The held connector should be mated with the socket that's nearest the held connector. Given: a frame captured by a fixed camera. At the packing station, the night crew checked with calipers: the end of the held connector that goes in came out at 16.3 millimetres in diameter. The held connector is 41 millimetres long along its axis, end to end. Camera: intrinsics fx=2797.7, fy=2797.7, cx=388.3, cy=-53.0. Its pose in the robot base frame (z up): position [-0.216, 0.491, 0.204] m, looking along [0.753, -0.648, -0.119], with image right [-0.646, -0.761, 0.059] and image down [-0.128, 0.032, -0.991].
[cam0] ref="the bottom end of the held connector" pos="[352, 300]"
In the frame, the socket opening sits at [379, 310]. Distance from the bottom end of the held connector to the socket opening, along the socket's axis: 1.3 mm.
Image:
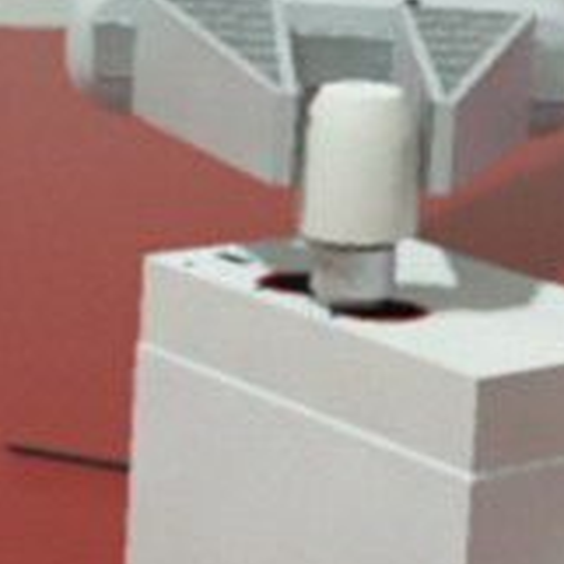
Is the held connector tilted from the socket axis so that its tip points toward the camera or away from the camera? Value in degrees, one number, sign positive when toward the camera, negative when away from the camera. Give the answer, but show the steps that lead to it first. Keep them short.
If it were straight, the held connector would be seen about 76° from end-on
It's seen about 74° from end-on
Its top leans 76 - 74 = 2° toward the camera, so its tip points away from the camera
Answer: -2
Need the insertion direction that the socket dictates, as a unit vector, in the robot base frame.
[0.00, 0.00, -1.00]
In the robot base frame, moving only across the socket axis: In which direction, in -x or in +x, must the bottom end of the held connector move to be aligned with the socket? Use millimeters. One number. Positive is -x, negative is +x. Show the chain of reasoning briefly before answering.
Move right ≈ 5.1 mm, along [-0.65, -0.76, 0.00]
Move away from the camera ≈ -1.2 mm, along [0.76, -0.65, 0.00]
x: 5.1 × -0.65 + -1.2 × 0.76 = -4.2 mm
Answer: 4.2
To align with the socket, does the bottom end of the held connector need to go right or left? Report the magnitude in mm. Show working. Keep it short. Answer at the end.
Tip at [352, 300], socket at [379, 310]
Gap along the axis ≈ 1.3 mm
Pushed straight in, it lands at [352, 307]
Its miss has a component of 26.9 px left
Scale that way ≈ 5.25 px/mm
Offset = 26.9 / 5.25 = 5.1 mm
Answer: 5.1 mm right
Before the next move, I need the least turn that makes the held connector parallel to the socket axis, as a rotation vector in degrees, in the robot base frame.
[2, 1, 0]
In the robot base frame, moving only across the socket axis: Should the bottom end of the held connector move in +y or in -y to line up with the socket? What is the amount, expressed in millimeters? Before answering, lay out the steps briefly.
Move right ≈ 5.1 mm, along [-0.65, -0.76, 0.00]
Move away from the camera ≈ -1.2 mm, along [0.76, -0.65, 0.00]
y: 5.1 × -0.76 + -1.2 × -0.65 = -3.1 mm
Answer: 3.1 mm -y
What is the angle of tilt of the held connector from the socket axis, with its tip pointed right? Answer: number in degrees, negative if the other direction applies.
1
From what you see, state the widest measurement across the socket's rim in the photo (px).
88
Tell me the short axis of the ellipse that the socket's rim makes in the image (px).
22
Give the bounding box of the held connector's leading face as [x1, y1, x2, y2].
[323, 292, 382, 308]
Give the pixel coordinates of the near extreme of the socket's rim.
[378, 321]
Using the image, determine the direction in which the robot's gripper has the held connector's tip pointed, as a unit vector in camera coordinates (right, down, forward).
[-0.04, 0.99, 0.15]
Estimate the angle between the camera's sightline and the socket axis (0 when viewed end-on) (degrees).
76
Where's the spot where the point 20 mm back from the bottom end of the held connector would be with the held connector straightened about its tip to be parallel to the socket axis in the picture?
[358, 197]
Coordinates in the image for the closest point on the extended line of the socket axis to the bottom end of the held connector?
[379, 303]
